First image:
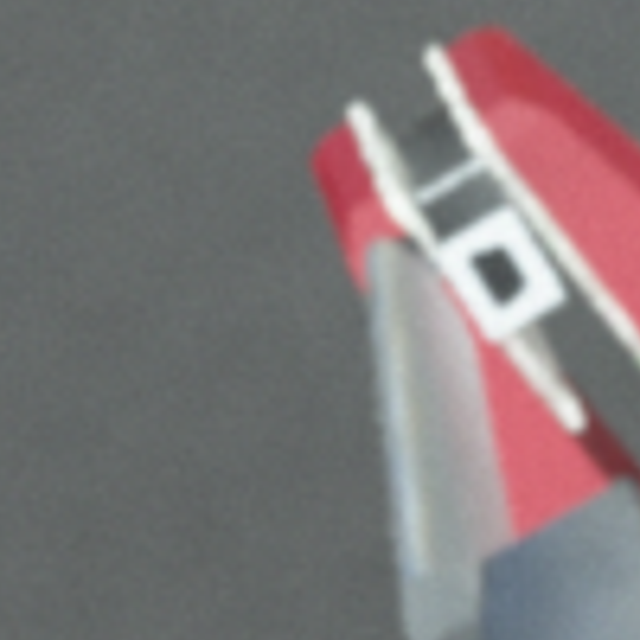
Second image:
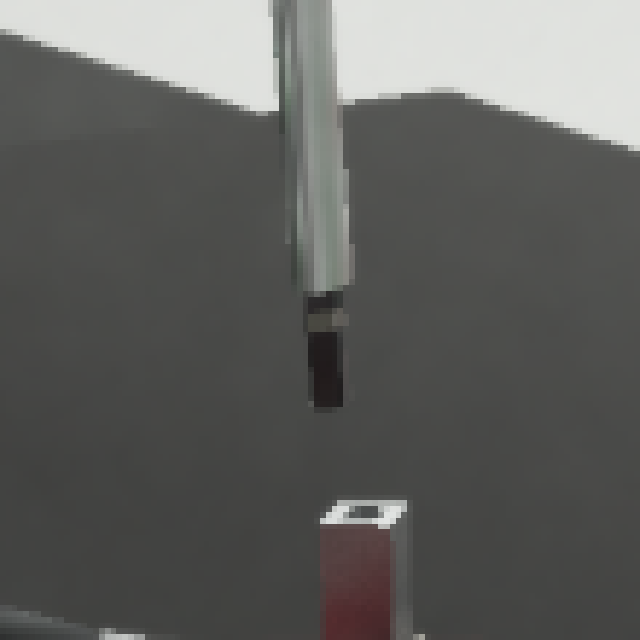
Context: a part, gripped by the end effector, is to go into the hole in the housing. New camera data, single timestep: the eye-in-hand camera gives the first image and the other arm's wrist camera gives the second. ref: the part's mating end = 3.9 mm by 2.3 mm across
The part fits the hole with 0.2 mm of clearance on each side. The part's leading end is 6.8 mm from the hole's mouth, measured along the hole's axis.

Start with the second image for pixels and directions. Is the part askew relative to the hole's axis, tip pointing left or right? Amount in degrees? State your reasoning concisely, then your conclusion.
Tip at (333, 405)
20 mm back along its center line: (312, 138)
If it were straight, that would be at (326, 138)
The difference has a component of 14.8 px left
At about 13.57 px/mm, that's 14.8 / 13.57 = 1.1 mm
Its rear end leans asin(1.1 / 20) = 3° that way, so its tip points right
Answer: 3° right

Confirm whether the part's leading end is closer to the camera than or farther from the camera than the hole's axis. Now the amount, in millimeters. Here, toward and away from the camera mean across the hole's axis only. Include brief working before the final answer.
The second image: tip at (333, 405), hole at (365, 513)
The first image: tip at (412, 260), hole at (499, 274)
Let g be the gap along the axis, d the offset away from the second image's camera, and s the offset to the right in the second image
s ≈ -2.1 mm
In the second image it looks 8.2 mm out along the axis: 0.97 g + 0.23 d = 8.2
In the first image it looks -2.8 mm out along the axis: 0.35 g - 0.87 d - 0.34 s = -2.8
Solving: g = 6.8 mm, d = 6.8 mm
Answer: 6.8 mm farther

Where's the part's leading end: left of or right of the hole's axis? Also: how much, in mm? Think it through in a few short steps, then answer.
Tip at (333, 405), hole at (365, 513)
Gap along the axis ≈ 6.8 mm
Pushed straight in, it lands at (335, 493)
Its miss has a component of 28.5 px left
Scale that way ≈ 13.47 px/mm
Offset = 28.5 / 13.47 = 2.1 mm
Answer: 2.1 mm left
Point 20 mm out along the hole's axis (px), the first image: (550, 392)
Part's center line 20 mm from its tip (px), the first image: (434, 393)
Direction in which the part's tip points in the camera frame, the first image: [-0.09, -0.25, 0.96]
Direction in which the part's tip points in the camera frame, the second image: [0.06, 0.97, 0.21]
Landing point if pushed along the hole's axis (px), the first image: (400, 224)
